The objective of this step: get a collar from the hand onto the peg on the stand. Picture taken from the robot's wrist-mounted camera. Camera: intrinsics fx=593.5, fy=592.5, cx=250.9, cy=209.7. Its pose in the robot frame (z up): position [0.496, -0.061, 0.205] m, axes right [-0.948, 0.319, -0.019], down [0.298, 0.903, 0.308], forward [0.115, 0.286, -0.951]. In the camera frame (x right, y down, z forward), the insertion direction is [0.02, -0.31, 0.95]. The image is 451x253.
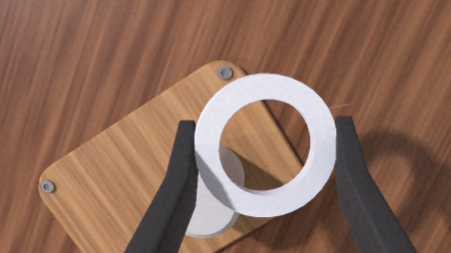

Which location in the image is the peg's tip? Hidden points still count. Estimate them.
[201, 203]

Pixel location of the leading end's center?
[264, 144]

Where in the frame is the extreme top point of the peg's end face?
[200, 171]

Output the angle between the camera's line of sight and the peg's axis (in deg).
18

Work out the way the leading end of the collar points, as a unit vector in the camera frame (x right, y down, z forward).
[-0.15, -0.29, 0.94]

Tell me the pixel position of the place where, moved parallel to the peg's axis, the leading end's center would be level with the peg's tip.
[264, 133]

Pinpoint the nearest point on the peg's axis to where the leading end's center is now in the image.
[196, 220]

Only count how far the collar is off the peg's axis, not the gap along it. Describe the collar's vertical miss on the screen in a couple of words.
Too far up

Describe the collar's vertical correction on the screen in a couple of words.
Move it down

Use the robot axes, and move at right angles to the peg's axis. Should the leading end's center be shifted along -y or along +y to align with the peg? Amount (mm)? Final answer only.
14.0 mm +y

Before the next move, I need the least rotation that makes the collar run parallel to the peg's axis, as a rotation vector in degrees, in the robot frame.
[2, 10, 0]

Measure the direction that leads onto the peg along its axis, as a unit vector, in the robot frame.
[0.00, 0.00, -1.00]

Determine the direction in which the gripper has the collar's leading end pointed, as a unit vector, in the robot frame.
[0.17, -0.04, -0.99]

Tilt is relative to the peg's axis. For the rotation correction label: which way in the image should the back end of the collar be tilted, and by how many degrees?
Left, 10°
